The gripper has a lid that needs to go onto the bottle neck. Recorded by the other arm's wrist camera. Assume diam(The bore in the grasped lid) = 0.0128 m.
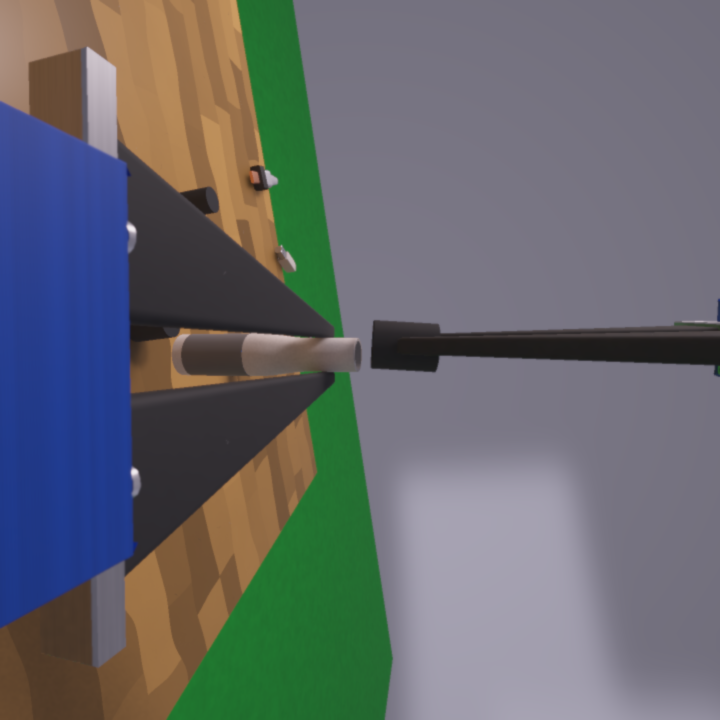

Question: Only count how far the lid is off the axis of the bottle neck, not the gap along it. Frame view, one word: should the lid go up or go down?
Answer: down

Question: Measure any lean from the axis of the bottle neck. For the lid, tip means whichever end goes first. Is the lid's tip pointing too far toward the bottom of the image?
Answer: No

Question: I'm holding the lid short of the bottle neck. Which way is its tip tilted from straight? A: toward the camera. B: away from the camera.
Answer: A

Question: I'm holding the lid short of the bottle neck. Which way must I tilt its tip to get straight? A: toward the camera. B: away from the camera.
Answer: B

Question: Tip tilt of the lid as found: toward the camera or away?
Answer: As found, the tip is tilted 13° toward the camera.
